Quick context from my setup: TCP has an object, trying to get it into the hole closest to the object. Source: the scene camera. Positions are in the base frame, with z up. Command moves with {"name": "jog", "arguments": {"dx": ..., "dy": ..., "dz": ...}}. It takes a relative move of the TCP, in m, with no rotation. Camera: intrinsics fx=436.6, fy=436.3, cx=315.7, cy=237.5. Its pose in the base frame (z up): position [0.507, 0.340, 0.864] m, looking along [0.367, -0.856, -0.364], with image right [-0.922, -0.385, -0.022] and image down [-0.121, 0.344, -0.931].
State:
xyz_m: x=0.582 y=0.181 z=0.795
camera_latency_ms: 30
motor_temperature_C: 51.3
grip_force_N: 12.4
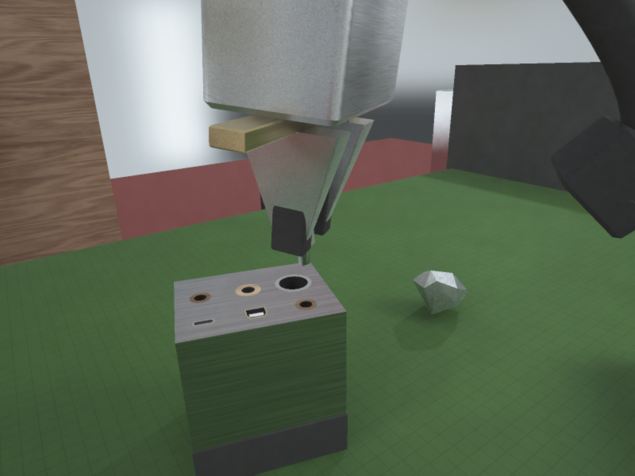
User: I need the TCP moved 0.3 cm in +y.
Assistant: {"name": "jog", "arguments": {"dx": 0.000, "dy": 0.003, "dz": 0.000}}

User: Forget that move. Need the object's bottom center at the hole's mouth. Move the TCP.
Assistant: {"name": "jog", "arguments": {"dx": -0.001, "dy": 0.003, "dz": -0.019}}
